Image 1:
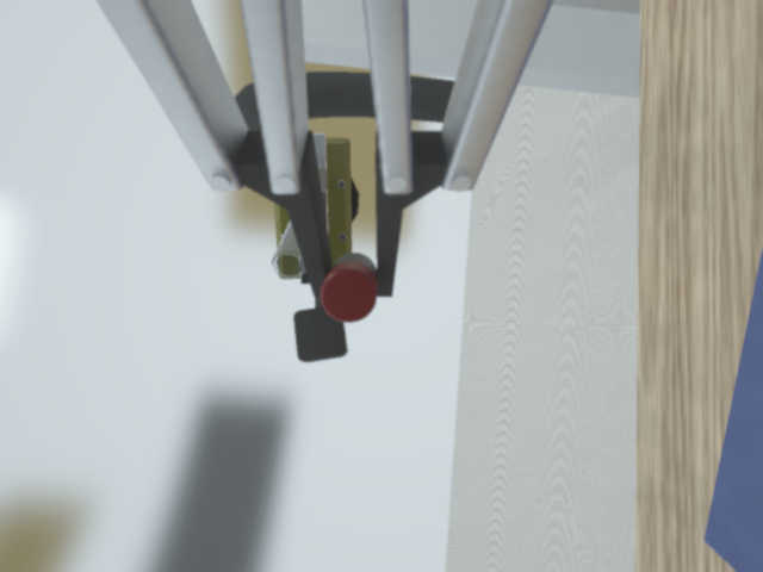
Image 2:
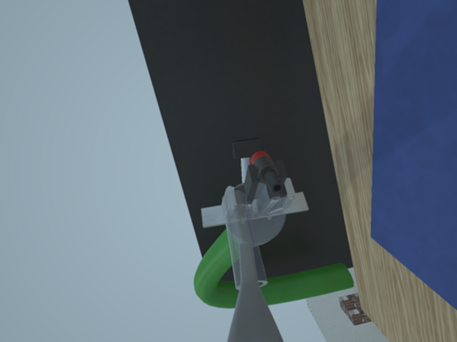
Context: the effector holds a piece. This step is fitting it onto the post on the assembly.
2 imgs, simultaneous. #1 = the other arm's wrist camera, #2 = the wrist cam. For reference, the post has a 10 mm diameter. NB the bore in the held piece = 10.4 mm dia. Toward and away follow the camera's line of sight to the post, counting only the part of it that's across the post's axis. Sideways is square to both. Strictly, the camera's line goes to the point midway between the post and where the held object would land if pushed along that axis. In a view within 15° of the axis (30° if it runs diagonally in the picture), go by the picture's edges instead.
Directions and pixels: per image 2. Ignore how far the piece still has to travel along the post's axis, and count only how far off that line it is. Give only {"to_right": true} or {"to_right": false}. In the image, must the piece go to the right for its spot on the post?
{"to_right": true}
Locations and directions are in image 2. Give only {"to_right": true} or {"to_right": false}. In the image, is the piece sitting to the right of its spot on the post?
{"to_right": false}
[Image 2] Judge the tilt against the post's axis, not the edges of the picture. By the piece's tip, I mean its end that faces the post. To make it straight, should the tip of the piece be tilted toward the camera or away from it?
The tip should be tilted 20° away from the camera.
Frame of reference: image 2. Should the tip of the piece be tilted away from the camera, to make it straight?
Yes
